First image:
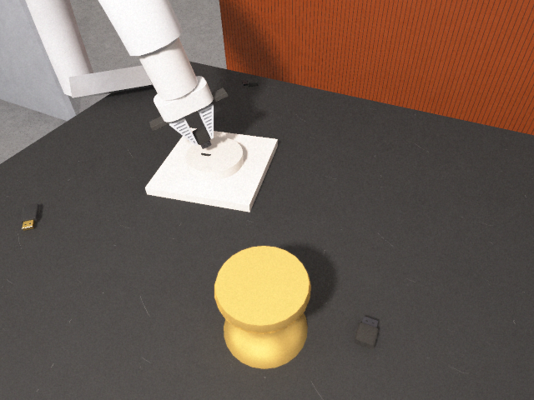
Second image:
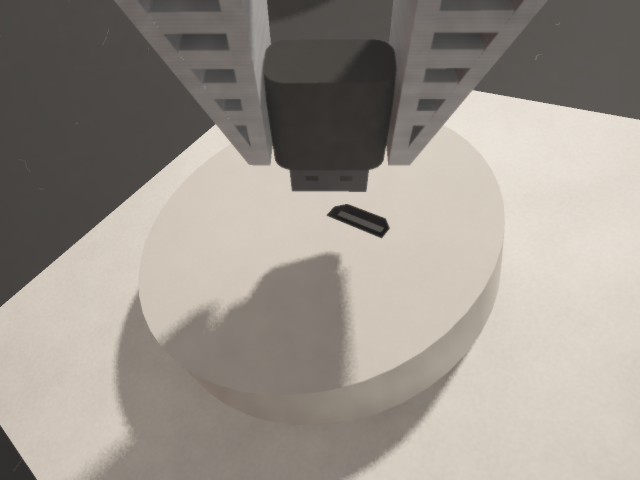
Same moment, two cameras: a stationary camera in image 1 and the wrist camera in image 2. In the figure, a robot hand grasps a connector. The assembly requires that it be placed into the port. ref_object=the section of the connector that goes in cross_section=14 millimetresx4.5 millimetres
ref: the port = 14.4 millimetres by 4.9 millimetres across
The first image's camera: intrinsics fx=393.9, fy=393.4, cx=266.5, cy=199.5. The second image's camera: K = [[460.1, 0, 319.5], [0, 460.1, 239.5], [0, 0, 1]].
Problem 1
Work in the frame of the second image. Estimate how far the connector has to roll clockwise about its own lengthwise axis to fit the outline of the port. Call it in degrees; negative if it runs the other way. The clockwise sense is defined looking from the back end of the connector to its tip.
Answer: 36.2
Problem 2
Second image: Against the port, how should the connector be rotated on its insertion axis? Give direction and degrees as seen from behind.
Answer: Clockwise 36.2°
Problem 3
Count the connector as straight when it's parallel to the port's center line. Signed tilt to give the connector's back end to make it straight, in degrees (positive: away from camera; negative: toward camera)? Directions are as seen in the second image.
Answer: +12.7°
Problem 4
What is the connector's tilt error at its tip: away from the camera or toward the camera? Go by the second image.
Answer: The tip is off by 12.7° away from the camera.
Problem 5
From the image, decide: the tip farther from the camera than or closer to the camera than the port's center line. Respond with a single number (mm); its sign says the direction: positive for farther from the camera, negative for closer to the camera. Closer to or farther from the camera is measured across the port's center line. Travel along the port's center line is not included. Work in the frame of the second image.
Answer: 0
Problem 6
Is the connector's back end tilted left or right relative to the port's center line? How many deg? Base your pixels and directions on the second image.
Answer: Right, 10.9°
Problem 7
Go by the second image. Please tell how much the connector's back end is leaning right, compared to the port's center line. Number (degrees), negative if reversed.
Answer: 10.9
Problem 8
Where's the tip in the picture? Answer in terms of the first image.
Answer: (207, 146)
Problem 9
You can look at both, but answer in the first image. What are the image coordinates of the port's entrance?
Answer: (205, 154)
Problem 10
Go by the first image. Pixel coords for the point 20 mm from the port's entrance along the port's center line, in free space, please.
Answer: (203, 142)
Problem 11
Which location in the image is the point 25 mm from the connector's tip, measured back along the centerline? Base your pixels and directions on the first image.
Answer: (199, 131)
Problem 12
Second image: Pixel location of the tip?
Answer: (329, 182)
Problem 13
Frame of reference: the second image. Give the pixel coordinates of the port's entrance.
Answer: (359, 218)
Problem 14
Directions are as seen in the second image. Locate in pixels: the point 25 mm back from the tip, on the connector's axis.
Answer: (329, 76)
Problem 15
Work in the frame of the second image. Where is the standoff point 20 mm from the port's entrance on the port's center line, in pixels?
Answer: (339, 142)
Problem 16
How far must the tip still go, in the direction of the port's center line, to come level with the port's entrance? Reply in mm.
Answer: 12 mm
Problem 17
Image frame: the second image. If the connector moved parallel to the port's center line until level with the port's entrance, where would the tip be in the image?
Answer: (341, 223)
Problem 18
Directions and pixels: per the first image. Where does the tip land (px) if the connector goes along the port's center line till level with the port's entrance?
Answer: (208, 153)
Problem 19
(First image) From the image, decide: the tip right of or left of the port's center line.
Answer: Right
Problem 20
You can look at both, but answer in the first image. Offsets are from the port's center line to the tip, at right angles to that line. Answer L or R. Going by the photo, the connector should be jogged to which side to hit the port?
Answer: L
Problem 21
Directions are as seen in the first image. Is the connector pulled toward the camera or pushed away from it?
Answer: pushed
